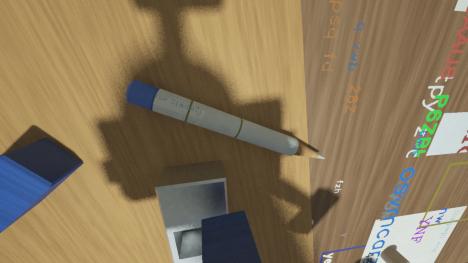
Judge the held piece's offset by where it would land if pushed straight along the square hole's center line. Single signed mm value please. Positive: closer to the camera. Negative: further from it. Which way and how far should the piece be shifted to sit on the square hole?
-24.1
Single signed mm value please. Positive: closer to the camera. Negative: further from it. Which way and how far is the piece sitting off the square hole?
24.1
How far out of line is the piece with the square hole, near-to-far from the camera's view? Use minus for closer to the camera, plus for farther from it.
-24.1 mm
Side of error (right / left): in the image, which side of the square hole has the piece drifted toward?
Right
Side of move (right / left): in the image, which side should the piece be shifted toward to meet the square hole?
Left
